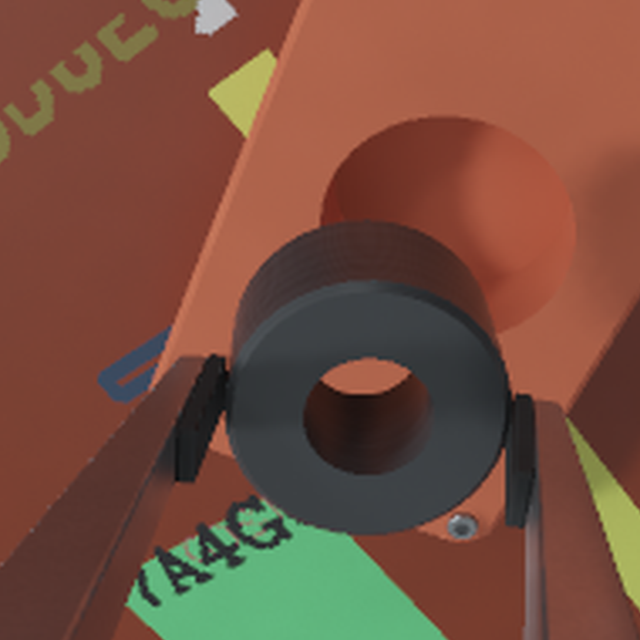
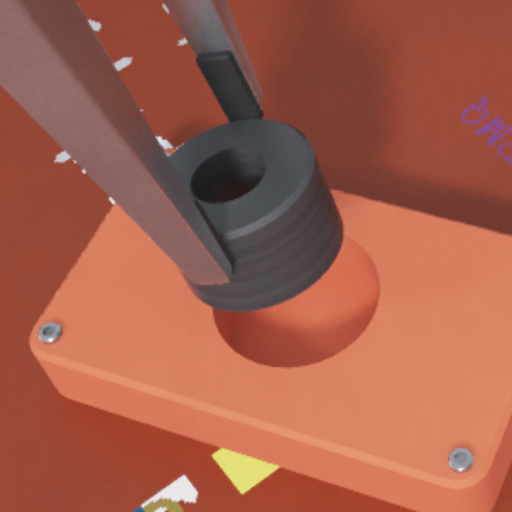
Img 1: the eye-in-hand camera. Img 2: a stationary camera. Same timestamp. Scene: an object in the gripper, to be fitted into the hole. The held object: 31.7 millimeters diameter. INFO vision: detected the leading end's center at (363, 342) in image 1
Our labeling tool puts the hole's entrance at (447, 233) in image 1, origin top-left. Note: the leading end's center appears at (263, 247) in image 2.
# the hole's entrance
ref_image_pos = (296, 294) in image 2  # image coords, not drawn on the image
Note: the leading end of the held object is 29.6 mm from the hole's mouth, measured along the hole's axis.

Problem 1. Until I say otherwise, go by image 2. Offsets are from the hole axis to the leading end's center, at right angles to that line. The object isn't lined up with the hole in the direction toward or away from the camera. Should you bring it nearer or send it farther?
Farther
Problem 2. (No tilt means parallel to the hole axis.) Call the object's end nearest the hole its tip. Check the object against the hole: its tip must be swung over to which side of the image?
Left
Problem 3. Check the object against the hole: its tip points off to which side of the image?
Right
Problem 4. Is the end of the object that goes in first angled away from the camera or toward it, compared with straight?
toward
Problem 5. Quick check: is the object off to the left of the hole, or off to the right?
It's off to the left.
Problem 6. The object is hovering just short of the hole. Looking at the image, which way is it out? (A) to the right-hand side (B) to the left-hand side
B
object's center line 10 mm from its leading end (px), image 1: (365, 379)
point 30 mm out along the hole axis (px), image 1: (434, 352)
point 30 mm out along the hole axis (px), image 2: (268, 209)
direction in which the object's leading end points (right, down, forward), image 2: [0.21, 0.68, 0.70]
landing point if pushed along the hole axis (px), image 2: (291, 329)
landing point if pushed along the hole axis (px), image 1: (385, 227)
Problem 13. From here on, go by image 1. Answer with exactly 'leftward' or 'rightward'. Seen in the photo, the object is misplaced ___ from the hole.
leftward
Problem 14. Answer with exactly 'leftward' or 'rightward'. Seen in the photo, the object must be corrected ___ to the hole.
rightward
